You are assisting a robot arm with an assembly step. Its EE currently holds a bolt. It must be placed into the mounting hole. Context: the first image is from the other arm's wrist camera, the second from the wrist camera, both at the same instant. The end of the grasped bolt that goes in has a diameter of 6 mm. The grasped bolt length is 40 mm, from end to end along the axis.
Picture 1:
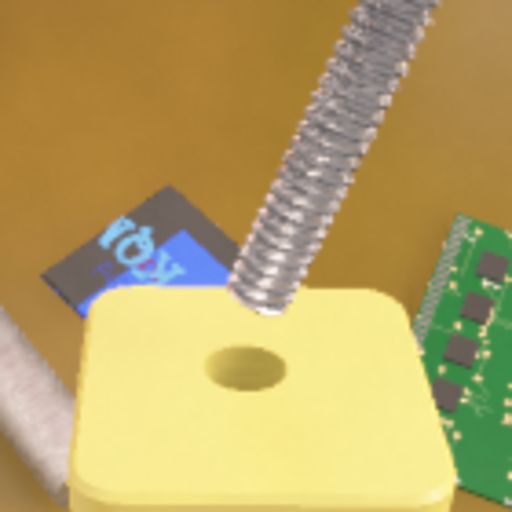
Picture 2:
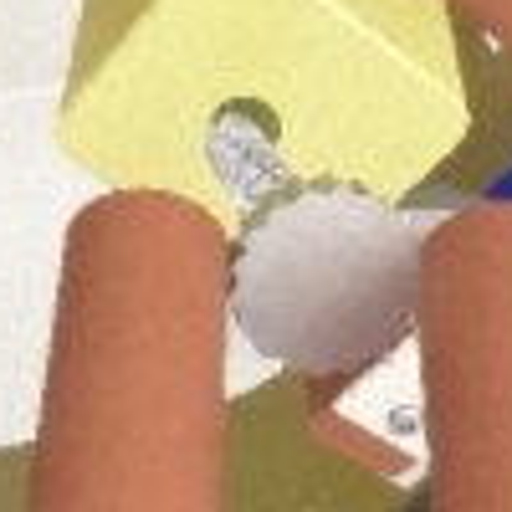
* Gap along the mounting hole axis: 6 mm
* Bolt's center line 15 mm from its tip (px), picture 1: [335, 132]
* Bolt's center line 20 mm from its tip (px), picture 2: [273, 202]
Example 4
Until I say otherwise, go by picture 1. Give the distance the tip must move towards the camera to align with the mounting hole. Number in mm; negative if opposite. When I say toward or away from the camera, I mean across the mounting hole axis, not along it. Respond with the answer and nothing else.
2
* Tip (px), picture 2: [232, 144]
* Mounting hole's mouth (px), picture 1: [245, 367]
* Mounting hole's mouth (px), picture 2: [244, 128]
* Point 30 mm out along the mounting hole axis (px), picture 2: [240, 317]
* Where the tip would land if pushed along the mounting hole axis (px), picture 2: [233, 114]
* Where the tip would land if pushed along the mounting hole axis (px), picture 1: [251, 356]
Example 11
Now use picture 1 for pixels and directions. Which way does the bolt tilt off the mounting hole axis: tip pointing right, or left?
Left
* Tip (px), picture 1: [255, 299]
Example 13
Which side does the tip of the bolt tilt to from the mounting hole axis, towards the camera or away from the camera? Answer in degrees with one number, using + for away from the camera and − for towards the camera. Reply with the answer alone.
-4.4
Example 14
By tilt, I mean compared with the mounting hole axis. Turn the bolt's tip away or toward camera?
away
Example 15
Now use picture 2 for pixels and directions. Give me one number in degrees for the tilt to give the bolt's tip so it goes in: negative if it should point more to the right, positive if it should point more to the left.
-10.6°
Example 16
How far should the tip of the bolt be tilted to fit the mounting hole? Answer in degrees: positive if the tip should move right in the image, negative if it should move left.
+10.6°
